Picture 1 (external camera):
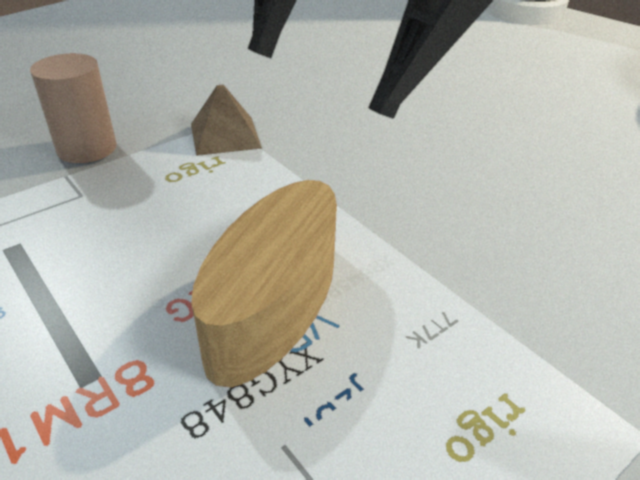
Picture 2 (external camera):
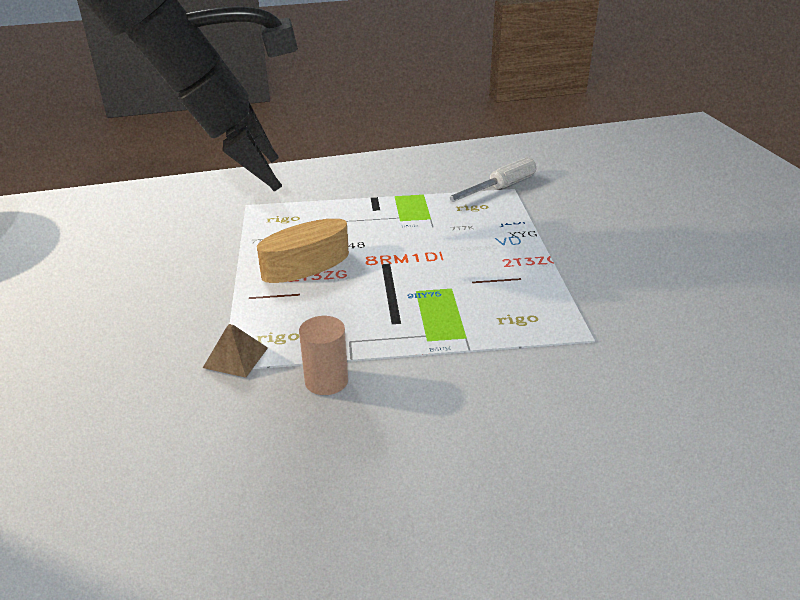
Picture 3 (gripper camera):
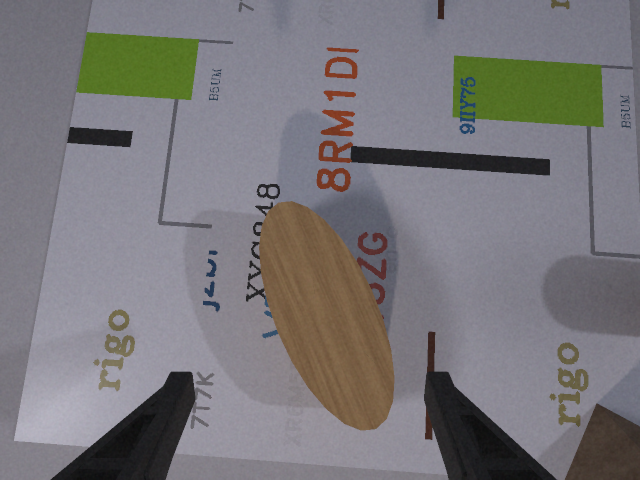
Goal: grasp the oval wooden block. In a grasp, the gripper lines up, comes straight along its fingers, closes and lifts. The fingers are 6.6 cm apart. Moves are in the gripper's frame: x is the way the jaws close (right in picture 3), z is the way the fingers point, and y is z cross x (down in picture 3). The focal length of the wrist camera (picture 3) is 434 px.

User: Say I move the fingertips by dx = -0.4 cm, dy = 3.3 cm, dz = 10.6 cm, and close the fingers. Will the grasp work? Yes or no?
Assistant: No
